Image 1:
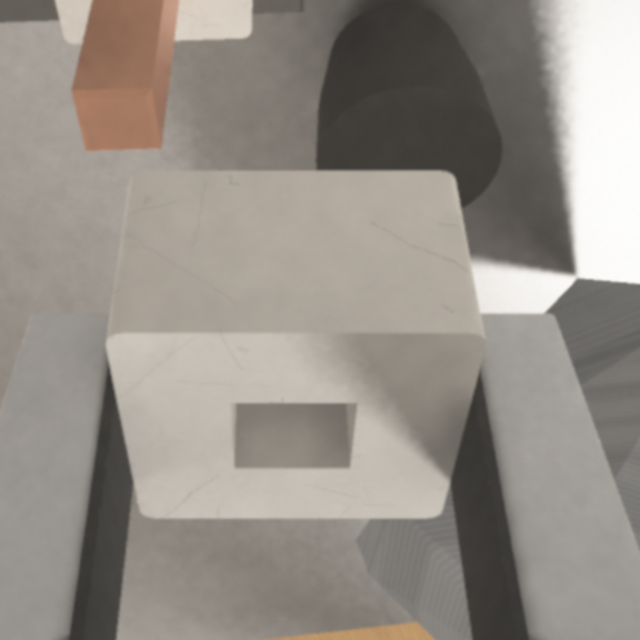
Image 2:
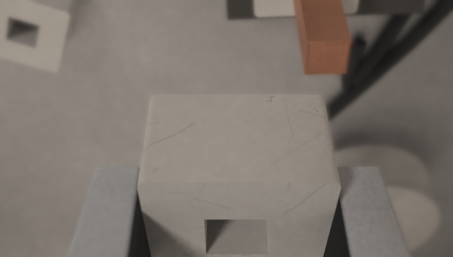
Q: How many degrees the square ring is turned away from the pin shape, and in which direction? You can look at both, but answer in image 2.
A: 2° clockwise
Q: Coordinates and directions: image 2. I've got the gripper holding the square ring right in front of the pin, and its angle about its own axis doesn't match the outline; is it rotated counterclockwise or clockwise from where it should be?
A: It's rotated 2° clockwise from where it should be.
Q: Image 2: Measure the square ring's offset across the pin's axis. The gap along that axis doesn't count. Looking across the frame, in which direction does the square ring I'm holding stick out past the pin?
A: To the left.
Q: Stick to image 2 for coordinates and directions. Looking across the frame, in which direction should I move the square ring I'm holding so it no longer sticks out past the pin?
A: To the right.
